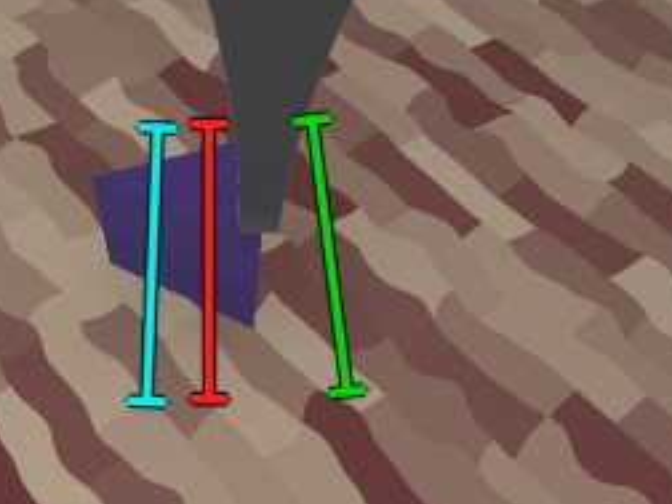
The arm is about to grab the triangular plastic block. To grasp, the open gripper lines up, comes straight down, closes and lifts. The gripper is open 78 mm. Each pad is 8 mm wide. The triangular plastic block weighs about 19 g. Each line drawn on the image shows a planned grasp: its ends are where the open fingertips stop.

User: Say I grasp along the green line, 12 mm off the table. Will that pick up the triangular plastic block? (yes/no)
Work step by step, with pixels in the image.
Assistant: Open fingertips: [312, 119] and [347, 391]
Way in: clear.
Between the pads: nothing. They close 10 mm to the side of it.
Answer: no
